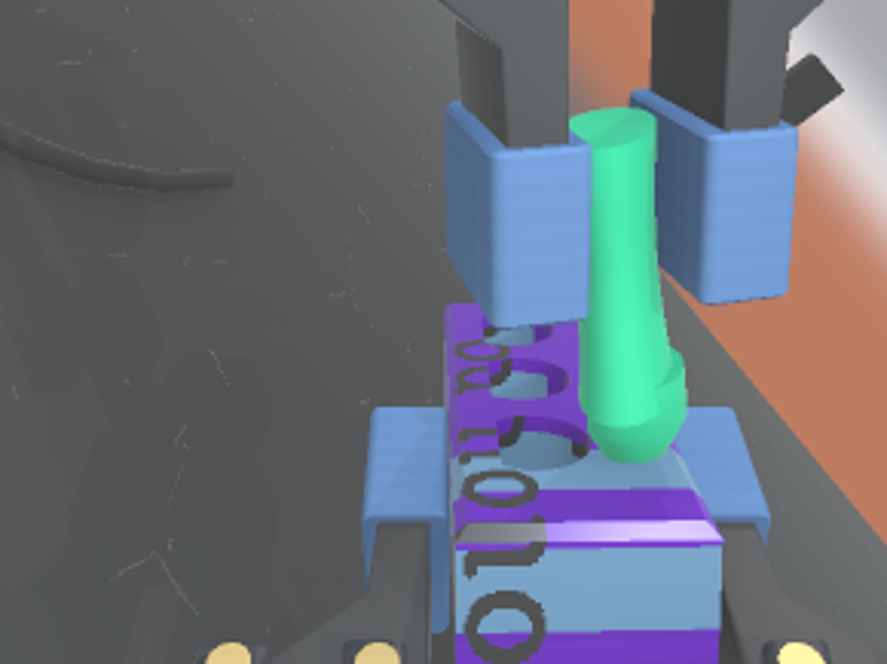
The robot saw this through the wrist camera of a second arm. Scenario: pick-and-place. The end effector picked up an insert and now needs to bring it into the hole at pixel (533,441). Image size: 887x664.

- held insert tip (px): (631, 443)
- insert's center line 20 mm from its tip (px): (618, 284)
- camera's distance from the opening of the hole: 13.5 cm
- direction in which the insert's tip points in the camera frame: [0.11, 0.97, 0.22]
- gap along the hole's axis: 2.1 mm
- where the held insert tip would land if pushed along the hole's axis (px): (631, 460)
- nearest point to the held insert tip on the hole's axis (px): (533, 424)
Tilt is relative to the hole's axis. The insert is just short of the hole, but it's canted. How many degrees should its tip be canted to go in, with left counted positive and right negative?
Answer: +6°
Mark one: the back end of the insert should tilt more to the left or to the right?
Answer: right
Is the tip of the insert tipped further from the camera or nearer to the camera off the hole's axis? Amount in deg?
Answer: 5 degrees further
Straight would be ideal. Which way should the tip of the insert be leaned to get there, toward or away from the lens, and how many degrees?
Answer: Toward the lens, 5°
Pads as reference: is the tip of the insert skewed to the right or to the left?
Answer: right
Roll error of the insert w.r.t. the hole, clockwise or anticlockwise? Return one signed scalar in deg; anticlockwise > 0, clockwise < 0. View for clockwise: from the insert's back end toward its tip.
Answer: -20
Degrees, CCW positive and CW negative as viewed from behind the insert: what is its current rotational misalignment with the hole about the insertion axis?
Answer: -20°
